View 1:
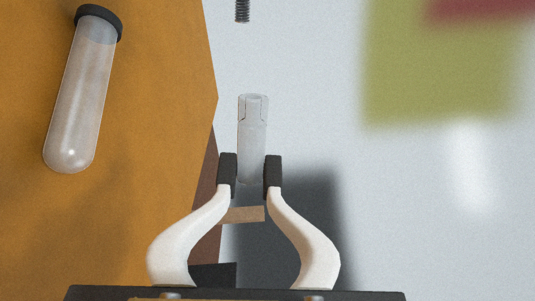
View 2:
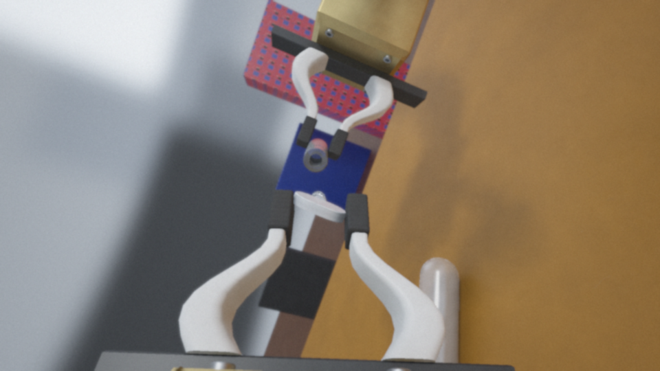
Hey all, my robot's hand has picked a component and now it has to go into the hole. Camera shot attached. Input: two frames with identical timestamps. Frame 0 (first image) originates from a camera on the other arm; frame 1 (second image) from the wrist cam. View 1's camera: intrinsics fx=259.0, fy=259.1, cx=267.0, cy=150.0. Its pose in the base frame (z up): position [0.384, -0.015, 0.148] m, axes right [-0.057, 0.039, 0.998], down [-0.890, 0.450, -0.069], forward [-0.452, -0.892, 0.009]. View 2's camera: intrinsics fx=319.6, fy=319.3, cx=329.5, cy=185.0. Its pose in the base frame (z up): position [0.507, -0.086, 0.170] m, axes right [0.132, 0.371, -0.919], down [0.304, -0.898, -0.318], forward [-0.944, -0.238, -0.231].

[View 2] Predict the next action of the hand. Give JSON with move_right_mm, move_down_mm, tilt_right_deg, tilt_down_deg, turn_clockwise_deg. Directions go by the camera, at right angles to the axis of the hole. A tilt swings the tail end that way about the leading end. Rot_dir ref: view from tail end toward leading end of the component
{"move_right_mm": -1.6, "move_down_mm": -11.0, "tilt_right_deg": -3, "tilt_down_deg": 8, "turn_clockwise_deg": 0}
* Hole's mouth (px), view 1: (253, 97)
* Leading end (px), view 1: (242, 21)
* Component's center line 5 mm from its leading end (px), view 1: (242, 6)
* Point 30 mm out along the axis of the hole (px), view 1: (257, 9)
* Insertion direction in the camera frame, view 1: [-0.07, 0.89, 0.45]
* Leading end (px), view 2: (318, 198)
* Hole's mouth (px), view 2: (315, 160)
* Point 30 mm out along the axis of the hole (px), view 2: (313, 174)
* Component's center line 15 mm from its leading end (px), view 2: (319, 204)
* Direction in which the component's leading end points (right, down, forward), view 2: [-0.06, -0.12, 0.99]
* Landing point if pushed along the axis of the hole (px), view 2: (319, 182)
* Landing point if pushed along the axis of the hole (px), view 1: (240, 90)
